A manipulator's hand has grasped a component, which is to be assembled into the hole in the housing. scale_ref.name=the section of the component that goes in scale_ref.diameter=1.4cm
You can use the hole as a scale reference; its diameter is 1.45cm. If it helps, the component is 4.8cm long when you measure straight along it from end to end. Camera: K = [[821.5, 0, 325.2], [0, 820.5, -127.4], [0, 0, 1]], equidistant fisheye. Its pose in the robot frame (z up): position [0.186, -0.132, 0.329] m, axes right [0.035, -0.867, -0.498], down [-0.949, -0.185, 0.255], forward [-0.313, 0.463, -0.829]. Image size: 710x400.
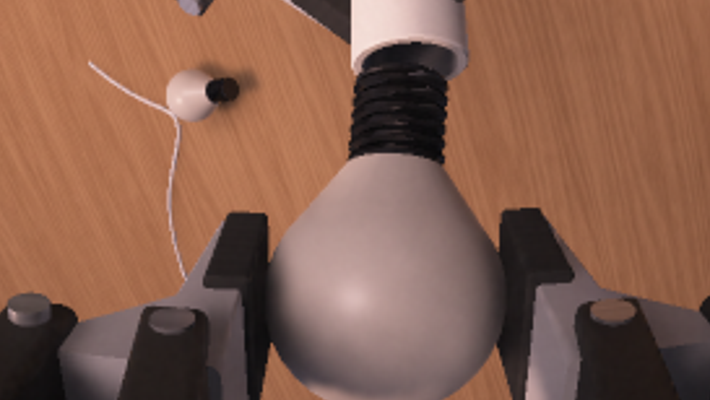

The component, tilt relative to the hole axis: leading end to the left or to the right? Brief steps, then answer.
Leading end at (401, 81)
30 mm back along its center line: (386, 282)
If it were straight, that would be at (407, 282)
The difference has a component of 20.6 px to the left
At about 7.68 px/mm, that's 20.6 / 7.68 = 2.7 mm
Its rear end leans asin(2.7 / 30) = 5° that way, so its leading end points to the right
So: right
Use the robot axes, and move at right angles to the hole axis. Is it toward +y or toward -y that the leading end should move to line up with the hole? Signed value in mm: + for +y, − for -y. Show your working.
Move to the right ≈ 1.4 mm, along [0.11, -0.89, -0.44]
Move away from the viewer ≈ 0.7 mm, along [-0.85, 0.14, -0.51]
y: 1.4 × -0.89 + 0.7 × 0.14 = -1.1 mm
So: -1.1
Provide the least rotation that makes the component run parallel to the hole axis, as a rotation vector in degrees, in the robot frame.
[4, -1, 3]
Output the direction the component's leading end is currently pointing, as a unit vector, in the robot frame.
[0.53, 0.35, -0.78]
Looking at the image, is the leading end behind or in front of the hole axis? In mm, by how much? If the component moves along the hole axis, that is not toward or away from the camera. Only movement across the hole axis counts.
in front, 0.7 mm
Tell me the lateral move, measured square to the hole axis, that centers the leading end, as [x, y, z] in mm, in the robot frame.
[-0.4, -1.1, -1.0]
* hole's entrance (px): (410, 65)
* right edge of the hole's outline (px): (458, 62)
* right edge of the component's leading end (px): (447, 82)
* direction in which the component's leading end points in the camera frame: [0.10, -0.76, 0.64]
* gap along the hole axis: 3.0 mm
